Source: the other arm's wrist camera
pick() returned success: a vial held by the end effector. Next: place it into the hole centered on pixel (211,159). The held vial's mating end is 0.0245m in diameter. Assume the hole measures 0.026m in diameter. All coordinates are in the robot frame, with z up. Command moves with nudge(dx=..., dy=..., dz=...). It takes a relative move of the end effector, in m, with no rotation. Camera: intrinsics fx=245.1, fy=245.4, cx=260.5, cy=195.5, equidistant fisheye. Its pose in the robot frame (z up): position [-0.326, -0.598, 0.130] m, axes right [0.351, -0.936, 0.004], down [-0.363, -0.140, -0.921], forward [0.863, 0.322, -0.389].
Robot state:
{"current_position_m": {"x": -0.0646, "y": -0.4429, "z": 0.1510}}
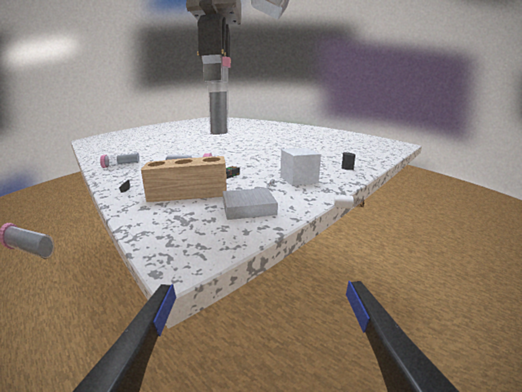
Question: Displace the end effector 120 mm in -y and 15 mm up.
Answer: nudge(dx=0.0000, dy=-0.1200, dz=0.0150)
